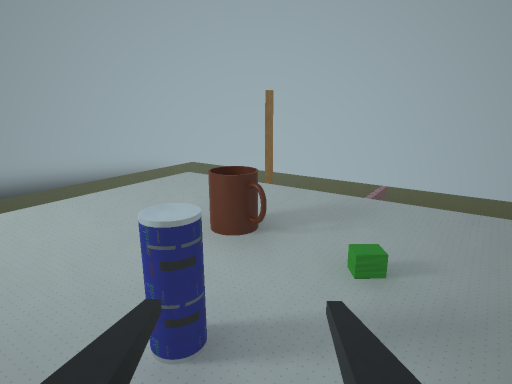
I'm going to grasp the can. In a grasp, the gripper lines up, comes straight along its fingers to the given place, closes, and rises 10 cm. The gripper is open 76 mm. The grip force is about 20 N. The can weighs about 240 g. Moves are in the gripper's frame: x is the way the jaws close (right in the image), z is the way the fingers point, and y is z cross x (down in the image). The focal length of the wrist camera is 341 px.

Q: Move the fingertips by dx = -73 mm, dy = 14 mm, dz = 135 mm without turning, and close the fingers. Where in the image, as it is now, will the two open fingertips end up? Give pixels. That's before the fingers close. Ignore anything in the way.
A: (124, 228) and (212, 229)

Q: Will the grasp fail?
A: No
